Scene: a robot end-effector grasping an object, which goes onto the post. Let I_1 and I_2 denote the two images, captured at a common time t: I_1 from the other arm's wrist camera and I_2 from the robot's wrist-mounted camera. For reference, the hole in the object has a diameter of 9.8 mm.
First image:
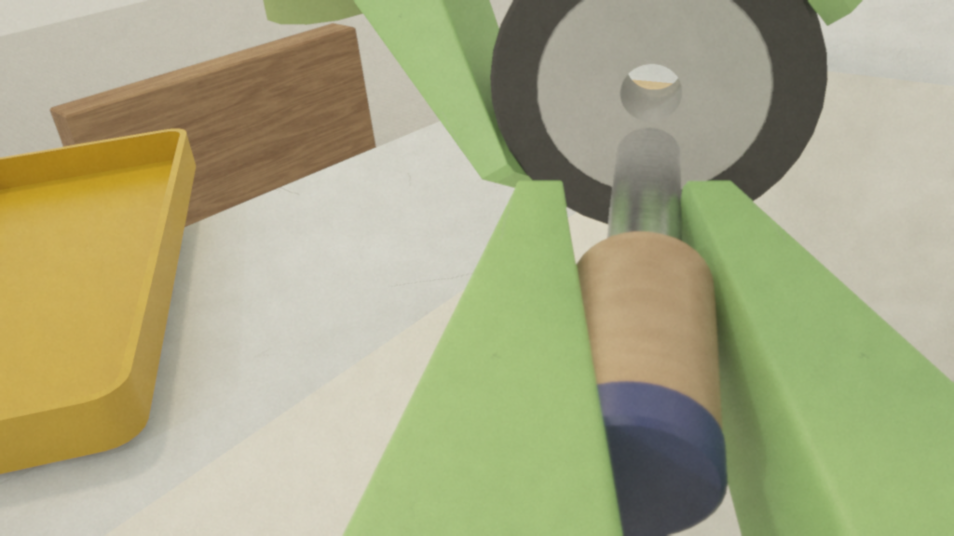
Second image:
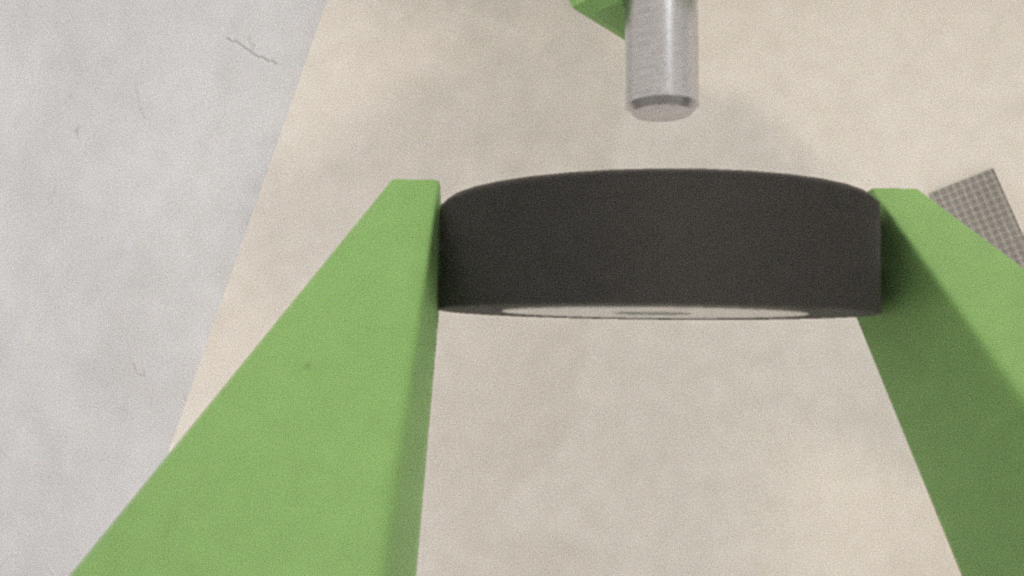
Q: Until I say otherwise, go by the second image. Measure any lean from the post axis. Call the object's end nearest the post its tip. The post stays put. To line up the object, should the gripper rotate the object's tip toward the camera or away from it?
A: Rotate the tip 3° away from the camera.

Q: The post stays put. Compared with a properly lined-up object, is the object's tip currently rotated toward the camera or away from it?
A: The tip is rotated 3° toward the camera.

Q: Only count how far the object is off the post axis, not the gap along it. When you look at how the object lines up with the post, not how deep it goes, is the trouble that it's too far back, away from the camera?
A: No

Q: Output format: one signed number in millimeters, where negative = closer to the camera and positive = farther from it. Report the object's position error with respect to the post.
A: -3.2

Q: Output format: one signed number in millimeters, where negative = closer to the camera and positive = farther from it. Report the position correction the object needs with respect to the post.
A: 3.2

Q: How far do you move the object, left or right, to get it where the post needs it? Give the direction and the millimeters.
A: 1.3 mm right

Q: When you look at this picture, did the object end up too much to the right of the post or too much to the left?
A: left
